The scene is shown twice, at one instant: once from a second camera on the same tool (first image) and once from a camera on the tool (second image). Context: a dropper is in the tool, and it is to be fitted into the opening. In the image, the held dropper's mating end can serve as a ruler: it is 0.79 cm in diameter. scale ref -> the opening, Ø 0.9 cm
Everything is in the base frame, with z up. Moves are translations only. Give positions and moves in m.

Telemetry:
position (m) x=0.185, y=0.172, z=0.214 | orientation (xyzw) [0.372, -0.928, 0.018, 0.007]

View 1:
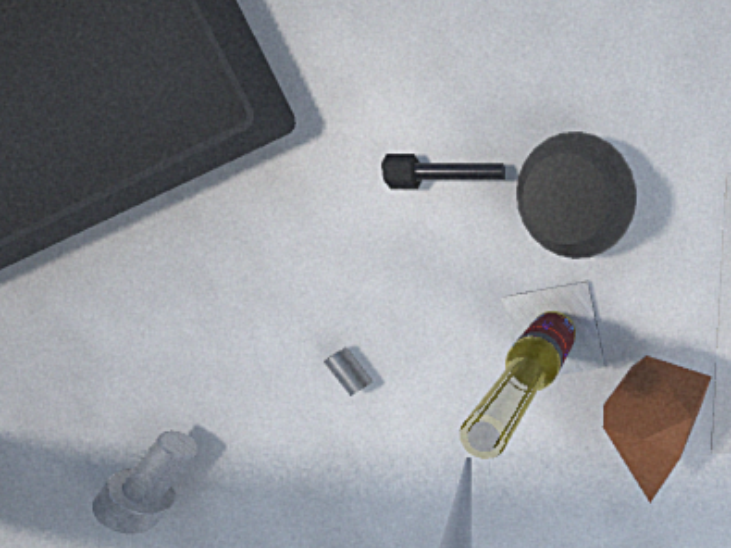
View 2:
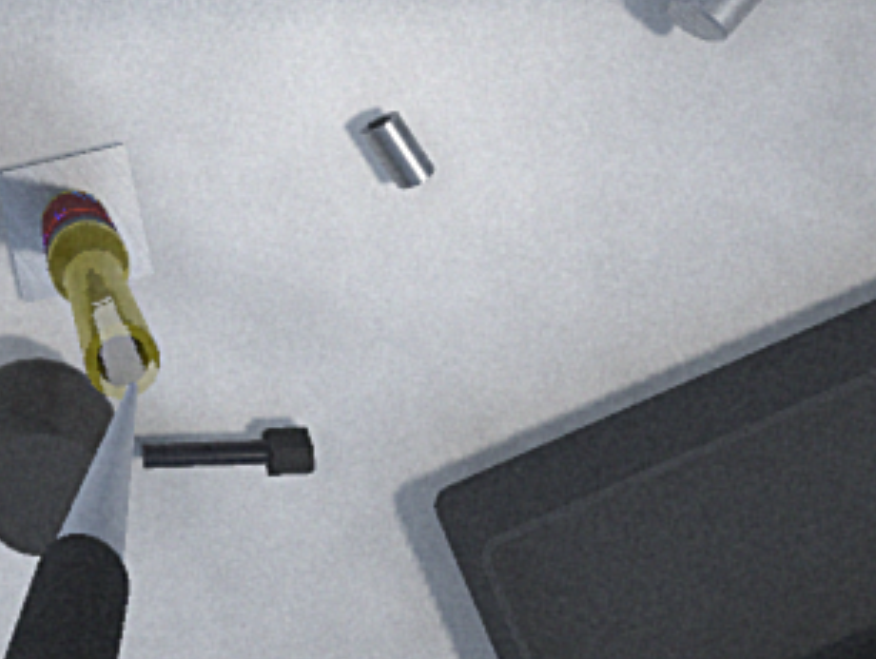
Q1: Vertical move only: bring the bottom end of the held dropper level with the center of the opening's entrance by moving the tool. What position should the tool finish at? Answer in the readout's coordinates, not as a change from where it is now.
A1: x=0.185, y=0.172, z=0.200
